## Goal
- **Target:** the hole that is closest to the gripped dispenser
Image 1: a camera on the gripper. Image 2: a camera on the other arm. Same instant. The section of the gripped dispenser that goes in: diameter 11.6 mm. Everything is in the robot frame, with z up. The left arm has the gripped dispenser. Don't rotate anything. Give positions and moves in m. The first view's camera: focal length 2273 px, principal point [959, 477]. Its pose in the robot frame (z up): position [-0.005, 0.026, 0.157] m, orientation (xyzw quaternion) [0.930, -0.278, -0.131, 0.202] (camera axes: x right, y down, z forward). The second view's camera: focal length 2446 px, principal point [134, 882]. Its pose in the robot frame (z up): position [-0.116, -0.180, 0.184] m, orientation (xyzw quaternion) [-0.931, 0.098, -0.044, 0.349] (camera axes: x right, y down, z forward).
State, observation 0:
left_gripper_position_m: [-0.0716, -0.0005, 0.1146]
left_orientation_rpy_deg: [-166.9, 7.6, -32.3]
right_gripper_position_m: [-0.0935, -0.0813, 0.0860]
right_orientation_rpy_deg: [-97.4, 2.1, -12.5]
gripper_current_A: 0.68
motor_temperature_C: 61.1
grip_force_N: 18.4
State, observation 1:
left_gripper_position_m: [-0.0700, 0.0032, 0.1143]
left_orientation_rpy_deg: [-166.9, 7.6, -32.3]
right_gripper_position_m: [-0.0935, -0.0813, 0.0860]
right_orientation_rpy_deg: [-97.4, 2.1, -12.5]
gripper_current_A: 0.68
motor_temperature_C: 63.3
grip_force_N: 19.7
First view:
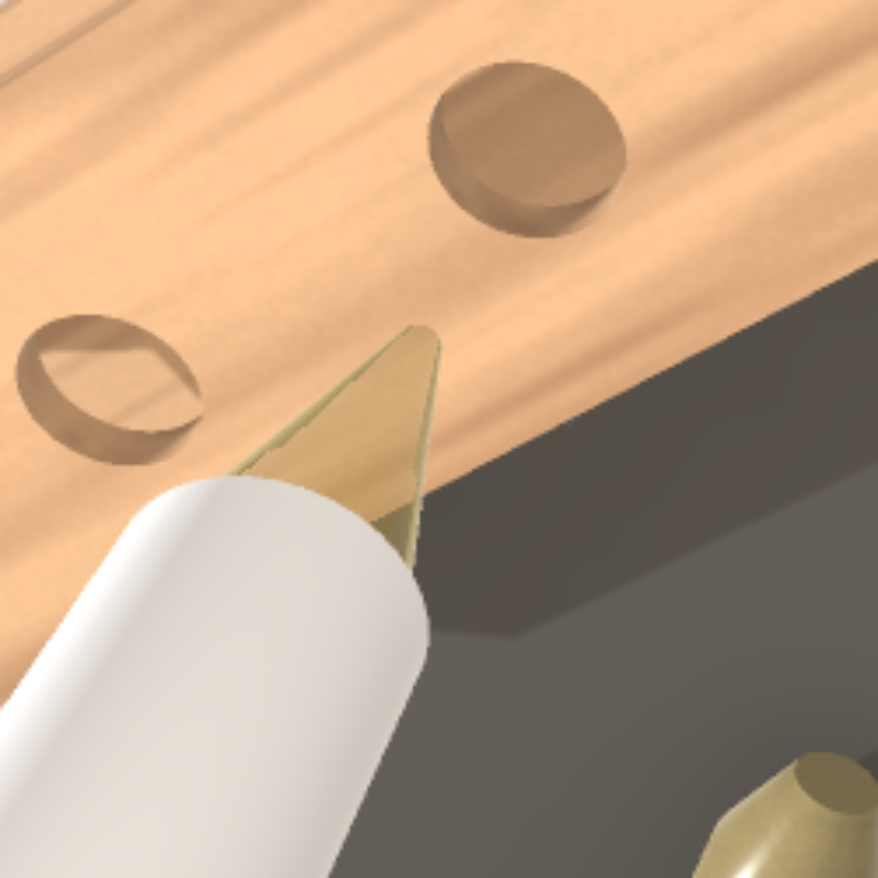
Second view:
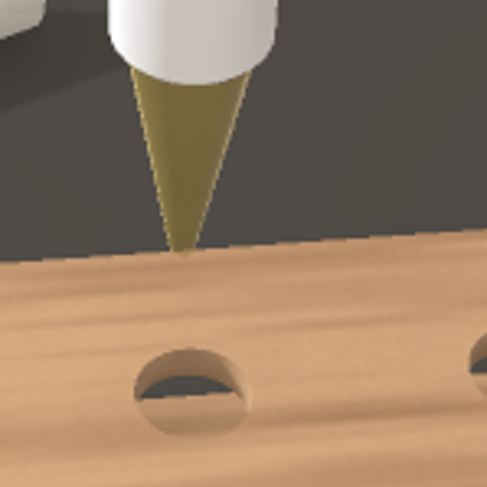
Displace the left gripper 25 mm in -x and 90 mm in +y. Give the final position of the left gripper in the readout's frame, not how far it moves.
[-0.0950, 0.0932, 0.1143]
